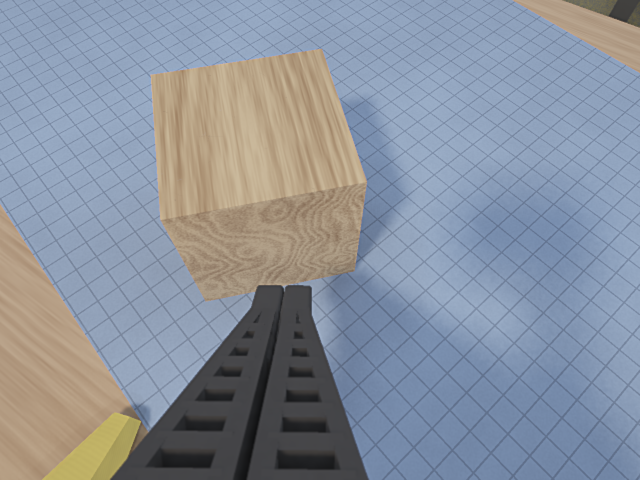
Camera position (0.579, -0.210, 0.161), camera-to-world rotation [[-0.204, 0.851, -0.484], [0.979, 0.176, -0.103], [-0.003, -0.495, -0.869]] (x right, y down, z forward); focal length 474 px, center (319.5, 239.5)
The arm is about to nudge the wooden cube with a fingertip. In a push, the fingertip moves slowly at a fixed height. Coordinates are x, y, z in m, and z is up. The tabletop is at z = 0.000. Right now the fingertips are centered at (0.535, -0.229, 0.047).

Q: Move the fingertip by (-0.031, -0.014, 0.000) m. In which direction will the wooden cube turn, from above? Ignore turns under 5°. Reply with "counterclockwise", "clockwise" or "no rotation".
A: no rotation

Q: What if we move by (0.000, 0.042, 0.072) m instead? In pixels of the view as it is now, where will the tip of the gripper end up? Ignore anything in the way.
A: (590, 138)

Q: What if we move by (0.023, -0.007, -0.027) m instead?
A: (248, 405)
